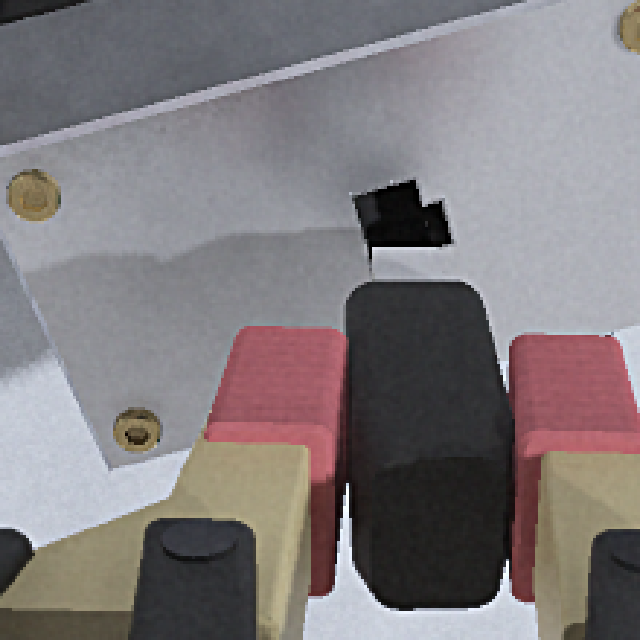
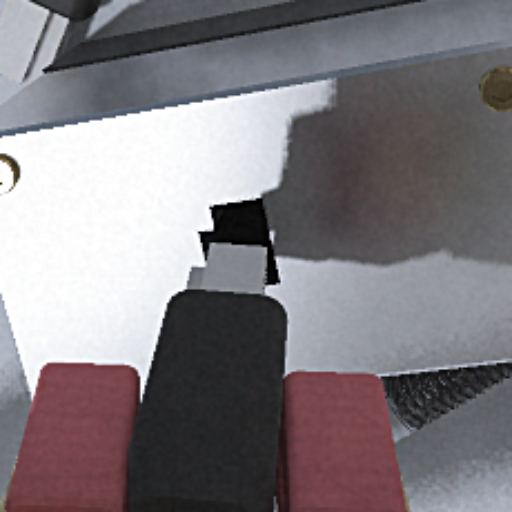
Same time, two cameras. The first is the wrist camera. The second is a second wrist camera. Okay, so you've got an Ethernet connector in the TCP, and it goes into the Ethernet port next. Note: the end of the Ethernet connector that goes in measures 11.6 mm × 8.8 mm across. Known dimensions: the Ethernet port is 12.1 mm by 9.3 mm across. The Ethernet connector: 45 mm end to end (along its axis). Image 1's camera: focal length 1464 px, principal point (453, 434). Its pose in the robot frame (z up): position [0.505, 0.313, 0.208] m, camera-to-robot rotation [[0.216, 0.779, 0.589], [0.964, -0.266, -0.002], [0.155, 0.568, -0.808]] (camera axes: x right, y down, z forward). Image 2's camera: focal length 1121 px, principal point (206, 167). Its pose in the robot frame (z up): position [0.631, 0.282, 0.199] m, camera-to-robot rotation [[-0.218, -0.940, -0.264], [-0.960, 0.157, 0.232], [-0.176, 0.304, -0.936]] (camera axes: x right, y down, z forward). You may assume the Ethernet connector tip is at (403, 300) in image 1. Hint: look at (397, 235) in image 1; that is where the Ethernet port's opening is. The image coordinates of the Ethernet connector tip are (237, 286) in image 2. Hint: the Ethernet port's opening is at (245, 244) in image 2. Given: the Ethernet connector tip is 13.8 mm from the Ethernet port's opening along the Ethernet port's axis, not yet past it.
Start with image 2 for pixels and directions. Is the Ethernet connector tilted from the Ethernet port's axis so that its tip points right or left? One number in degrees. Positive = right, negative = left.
-6

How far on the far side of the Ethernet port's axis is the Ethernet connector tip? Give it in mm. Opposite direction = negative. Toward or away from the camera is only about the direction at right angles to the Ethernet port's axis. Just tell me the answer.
-1

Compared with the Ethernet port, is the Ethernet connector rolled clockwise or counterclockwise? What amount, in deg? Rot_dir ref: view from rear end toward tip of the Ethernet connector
clockwise, 15°

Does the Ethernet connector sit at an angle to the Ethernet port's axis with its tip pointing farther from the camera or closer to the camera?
closer

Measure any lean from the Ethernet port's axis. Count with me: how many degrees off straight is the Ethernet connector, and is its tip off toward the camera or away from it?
5 degrees, toward the camera.
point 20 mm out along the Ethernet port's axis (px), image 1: (422, 328)
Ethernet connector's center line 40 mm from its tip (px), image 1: (433, 502)
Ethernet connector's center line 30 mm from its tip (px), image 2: (210, 448)
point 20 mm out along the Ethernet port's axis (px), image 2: (219, 309)
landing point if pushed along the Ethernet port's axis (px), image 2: (252, 244)
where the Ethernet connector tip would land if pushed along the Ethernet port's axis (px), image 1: (387, 238)
